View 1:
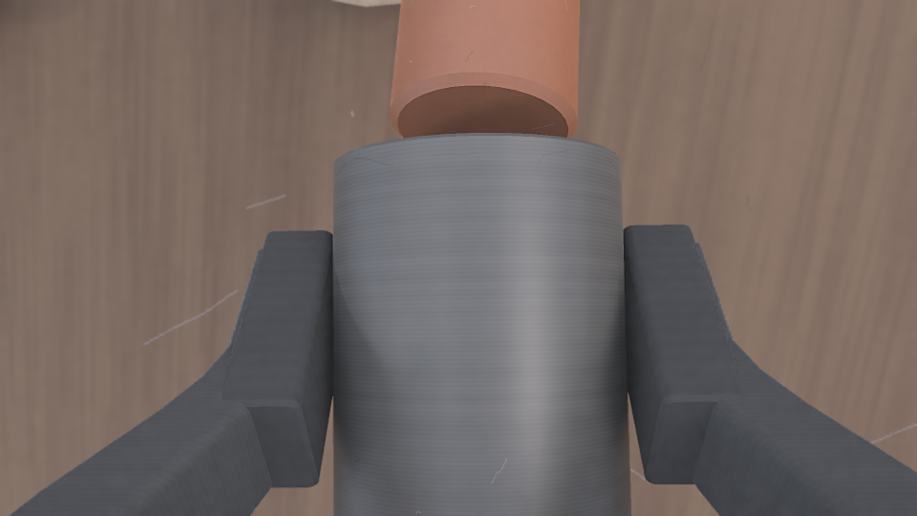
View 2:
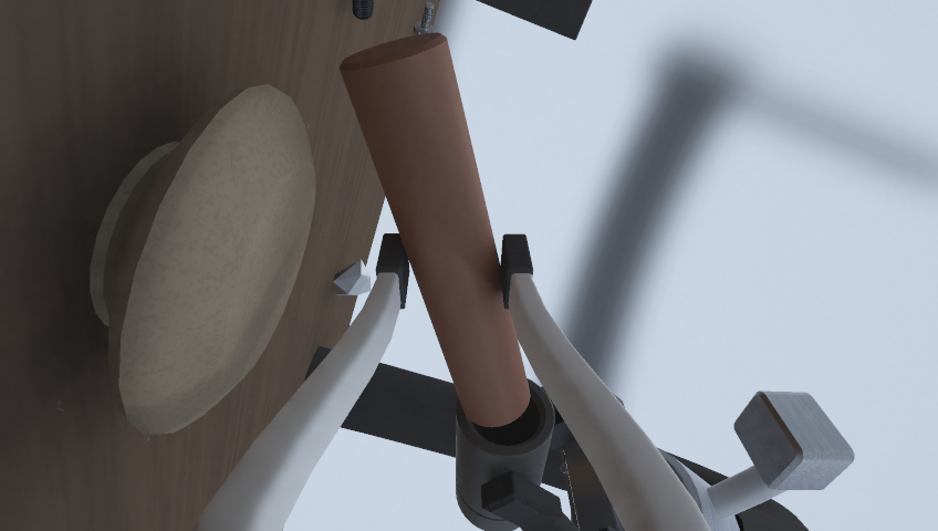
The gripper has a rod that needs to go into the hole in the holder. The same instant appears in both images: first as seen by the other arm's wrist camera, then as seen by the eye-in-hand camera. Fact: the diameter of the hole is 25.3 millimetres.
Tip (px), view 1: (482, 130)
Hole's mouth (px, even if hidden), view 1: (476, 165)
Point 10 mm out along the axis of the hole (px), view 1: (475, 87)
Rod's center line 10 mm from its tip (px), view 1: (486, 64)
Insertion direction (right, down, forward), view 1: [0.01, 1.00, -0.08]
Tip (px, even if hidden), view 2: (496, 399)
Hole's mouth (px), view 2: (505, 410)
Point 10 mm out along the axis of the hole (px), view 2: (507, 393)
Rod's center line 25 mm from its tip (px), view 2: (481, 350)
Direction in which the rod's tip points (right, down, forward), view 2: [0.23, 0.81, 0.54]
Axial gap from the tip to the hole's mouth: 5.3 mm
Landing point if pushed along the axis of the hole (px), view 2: (495, 408)
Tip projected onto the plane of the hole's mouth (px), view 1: (483, 170)

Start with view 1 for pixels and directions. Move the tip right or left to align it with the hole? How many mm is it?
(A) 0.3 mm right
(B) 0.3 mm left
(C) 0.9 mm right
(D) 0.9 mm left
D

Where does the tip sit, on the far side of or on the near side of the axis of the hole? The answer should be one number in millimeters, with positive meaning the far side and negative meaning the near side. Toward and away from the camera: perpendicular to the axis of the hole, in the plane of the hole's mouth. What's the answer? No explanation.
3.5

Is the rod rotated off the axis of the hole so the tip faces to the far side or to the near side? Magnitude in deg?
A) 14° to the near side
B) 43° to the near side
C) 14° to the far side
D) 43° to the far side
A

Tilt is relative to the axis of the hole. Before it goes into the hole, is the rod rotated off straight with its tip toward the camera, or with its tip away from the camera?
It's rotated with its tip toward the camera.

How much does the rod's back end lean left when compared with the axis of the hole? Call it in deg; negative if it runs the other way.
-4

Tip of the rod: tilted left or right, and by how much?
Left by 4°

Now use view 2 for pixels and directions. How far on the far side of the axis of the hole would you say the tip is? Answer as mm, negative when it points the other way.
0.3
